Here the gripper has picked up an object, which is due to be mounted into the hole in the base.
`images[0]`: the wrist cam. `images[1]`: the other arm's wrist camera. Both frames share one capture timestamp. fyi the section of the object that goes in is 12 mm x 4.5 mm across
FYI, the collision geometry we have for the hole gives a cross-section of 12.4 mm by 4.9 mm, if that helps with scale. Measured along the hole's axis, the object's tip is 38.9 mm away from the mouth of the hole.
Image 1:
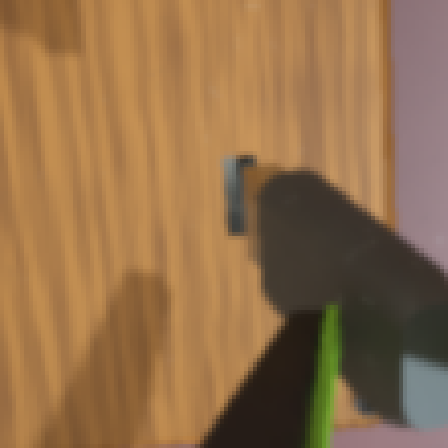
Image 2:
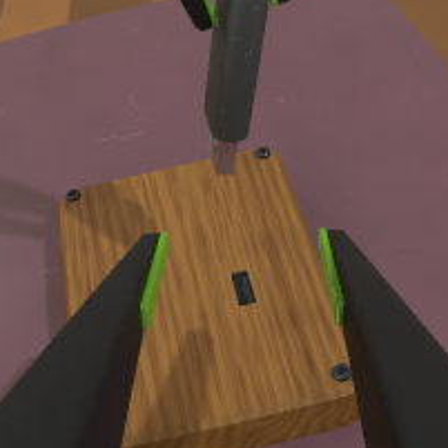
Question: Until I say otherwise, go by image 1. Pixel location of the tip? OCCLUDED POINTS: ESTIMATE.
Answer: x=262, y=211
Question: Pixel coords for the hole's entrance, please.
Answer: x=241, y=196
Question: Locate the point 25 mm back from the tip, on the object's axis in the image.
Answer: x=332, y=273
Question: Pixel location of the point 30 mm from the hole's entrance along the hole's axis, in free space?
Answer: x=258, y=261
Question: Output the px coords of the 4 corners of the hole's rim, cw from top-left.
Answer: x=222, y=157, x=255, y=154, x=260, y=234, x=227, y=236
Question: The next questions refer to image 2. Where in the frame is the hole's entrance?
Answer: x=243, y=287
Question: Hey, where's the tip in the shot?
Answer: x=220, y=160
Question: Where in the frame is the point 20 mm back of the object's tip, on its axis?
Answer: x=229, y=95
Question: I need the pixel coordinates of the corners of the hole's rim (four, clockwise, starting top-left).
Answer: x=230, y=273, x=247, y=270, x=256, y=302, x=239, y=306
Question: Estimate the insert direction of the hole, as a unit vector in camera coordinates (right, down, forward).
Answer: [0.08, 0.69, 0.72]
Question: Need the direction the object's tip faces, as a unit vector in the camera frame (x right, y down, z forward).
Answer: [-0.14, 0.71, 0.69]
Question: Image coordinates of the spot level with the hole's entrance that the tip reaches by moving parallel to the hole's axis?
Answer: x=237, y=262
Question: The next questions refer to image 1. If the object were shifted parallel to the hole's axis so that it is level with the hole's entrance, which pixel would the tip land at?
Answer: x=239, y=132
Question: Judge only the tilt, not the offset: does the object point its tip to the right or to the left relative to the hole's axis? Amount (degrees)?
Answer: left, 13 deg
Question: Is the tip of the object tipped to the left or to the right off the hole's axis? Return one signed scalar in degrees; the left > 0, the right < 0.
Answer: 13
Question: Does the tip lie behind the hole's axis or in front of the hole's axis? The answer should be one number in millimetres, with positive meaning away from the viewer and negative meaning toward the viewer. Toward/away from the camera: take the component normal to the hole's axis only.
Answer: -9.5
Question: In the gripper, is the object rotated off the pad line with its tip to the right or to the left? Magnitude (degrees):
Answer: left, 23 deg
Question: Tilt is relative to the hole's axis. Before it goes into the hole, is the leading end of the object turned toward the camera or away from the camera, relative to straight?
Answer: toward
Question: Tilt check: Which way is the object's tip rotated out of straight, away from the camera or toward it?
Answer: The tip is rotated 3° toward the camera.
